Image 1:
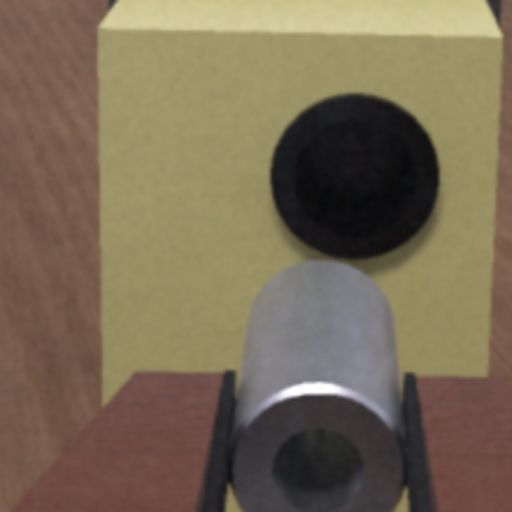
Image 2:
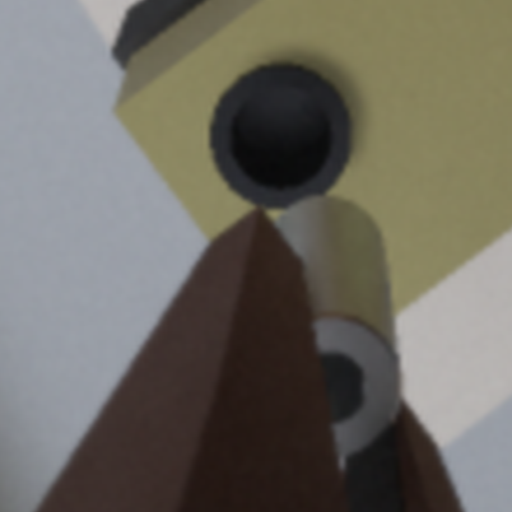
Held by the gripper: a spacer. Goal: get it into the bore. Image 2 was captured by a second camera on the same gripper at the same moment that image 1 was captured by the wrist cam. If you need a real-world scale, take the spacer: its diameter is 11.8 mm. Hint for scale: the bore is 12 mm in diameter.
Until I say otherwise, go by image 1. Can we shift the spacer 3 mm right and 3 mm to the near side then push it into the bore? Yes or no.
Yes. It's already straight, so go ahead.
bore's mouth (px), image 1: [355, 179]
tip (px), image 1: [320, 330]
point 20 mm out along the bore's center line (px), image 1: [357, 245]
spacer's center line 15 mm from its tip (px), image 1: [319, 408]
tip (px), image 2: [325, 256]
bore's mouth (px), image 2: [280, 138]
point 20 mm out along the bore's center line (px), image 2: [280, 205]
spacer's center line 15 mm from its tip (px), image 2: [327, 329]
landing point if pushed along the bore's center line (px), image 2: [318, 141]
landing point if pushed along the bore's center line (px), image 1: [324, 210]

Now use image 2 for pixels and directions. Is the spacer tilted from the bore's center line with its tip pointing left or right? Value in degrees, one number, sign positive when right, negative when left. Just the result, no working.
0
